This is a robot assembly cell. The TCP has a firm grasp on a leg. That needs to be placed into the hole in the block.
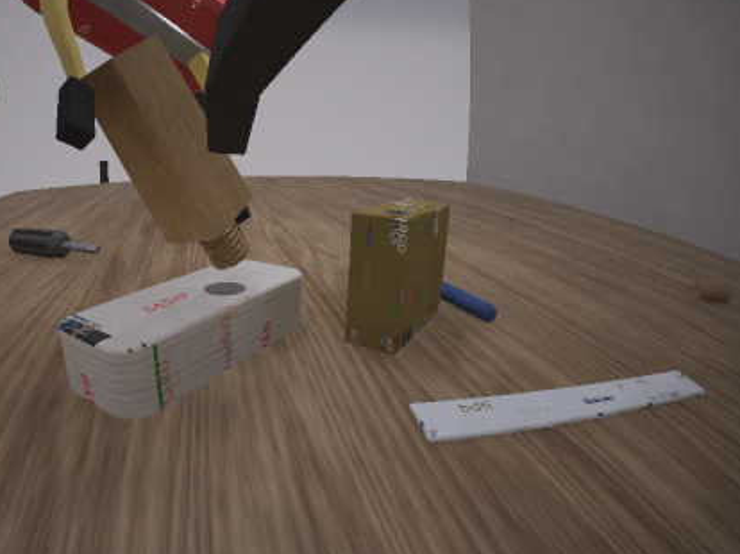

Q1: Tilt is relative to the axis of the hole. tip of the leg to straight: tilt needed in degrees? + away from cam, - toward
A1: -15.8°

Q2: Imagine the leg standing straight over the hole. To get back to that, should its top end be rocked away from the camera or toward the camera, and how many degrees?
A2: Away from the camera, 15.8 degrees.

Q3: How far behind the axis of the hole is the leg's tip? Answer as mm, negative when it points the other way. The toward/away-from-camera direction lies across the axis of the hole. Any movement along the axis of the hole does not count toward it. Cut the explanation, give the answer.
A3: -3.2

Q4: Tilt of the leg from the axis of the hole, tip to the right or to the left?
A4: Right

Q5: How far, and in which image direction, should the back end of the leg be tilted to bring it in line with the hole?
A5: 25.9° to the right

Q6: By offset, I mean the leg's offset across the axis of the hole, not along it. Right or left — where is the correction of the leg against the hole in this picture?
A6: Left

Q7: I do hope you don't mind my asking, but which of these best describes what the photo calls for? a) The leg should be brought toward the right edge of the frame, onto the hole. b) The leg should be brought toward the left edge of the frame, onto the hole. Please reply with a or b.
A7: b

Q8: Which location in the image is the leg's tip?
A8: (232, 256)

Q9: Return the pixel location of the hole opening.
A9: (224, 288)

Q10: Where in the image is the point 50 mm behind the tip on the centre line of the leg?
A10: (164, 141)

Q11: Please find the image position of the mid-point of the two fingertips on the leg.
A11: (167, 181)

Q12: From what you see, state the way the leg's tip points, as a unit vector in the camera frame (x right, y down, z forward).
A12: [0.41, 0.72, 0.56]

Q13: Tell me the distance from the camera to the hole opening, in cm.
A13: 17.9 cm

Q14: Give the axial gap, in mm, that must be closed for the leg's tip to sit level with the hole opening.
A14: 13.4 mm

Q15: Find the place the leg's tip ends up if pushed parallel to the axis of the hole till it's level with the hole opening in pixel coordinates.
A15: (232, 290)

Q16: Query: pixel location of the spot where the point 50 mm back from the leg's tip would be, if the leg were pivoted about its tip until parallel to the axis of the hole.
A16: (230, 121)

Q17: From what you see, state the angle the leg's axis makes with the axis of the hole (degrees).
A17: 30.1 degrees
